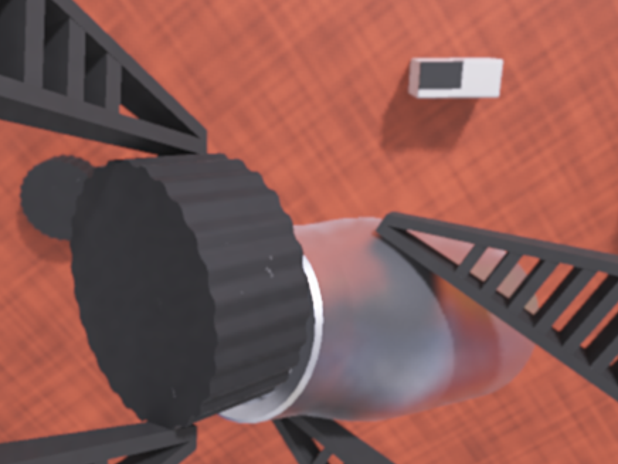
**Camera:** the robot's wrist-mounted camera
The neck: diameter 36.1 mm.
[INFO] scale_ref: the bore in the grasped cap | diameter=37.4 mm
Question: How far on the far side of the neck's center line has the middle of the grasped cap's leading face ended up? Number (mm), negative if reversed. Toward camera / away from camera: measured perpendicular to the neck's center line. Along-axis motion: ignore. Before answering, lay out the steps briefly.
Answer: Leading end at [222, 278], neck at [236, 320]
Gap along the axis ≈ 6.3 mm
Pushed straight on, it lands at [248, 280]
Its miss has a component of 10.7 px to the near side
Scale that way ≈ 4.2 px/mm
Offset = 10.7 / 4.2 = 2.5 mm
So: -2.5
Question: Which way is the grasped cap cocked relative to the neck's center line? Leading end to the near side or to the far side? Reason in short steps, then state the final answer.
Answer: If it were straight, the grasped cap would be seen about 44° from end-on
It's seen about 54° from end-on
Its back end leans 54 - 44 = 10° to the far side, so its leading end points to the near side
So: Near side
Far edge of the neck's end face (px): [171, 317]
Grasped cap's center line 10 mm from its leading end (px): [172, 290]
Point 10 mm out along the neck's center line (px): [194, 321]
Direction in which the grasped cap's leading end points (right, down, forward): [0.73, -0.21, 0.65]
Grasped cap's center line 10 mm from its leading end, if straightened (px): [177, 276]
